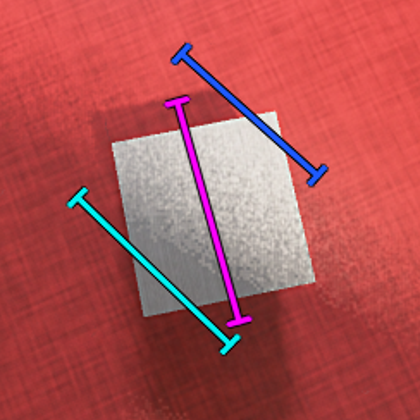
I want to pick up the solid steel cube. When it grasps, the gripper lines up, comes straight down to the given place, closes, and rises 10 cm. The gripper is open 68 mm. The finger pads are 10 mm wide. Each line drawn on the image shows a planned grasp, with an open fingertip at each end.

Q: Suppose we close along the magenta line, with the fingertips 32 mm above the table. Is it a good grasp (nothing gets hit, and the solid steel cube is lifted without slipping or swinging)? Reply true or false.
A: true
